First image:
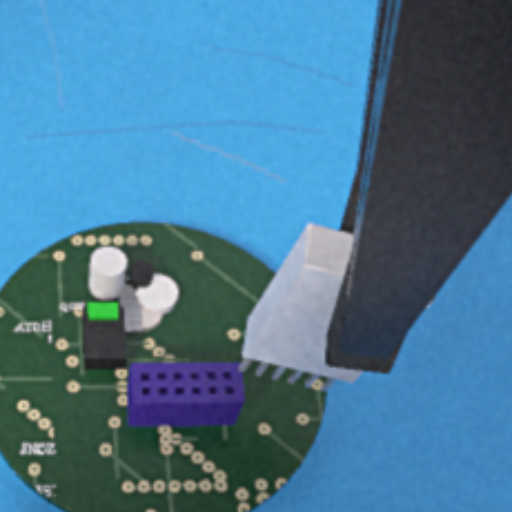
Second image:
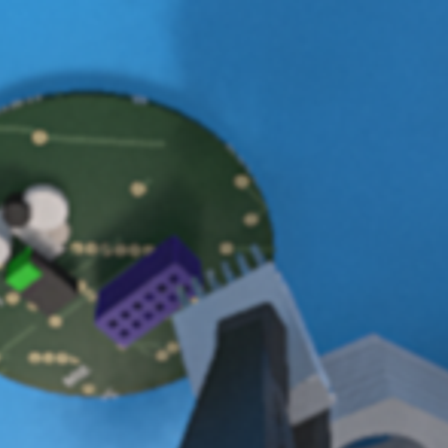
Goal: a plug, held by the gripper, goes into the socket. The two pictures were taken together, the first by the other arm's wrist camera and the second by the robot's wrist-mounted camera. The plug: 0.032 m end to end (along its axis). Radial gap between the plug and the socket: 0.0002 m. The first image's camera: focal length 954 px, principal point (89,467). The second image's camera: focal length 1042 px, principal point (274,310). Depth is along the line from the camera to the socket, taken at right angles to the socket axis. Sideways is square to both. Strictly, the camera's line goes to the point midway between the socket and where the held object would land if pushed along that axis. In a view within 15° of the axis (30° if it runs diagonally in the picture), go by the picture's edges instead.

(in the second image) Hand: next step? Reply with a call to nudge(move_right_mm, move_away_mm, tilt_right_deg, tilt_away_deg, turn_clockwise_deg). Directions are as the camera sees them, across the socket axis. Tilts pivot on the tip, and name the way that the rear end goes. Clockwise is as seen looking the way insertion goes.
nudge(-11.3, 8.0, -7, -1, -13)

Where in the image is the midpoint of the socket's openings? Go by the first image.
(187,382)

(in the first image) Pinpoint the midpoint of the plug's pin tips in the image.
(283,371)

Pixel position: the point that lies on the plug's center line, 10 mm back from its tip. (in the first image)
(307,341)

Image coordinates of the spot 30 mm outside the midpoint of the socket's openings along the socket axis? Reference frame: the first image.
(221,265)

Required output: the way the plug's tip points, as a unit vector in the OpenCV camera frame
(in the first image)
[-0.14, 0.32, 0.94]

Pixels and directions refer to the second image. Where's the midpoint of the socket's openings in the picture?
(148,306)

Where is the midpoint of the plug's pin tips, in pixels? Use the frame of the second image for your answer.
(220,273)

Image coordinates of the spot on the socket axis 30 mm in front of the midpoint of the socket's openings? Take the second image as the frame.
(153,440)

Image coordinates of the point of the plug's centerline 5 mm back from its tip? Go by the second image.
(227,293)

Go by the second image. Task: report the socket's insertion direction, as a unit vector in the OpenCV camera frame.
[-0.12, -0.60, 0.79]

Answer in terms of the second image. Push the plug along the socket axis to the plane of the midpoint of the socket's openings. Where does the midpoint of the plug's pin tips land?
(218,258)

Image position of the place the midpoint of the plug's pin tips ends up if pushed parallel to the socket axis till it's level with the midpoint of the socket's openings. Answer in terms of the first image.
(277,384)
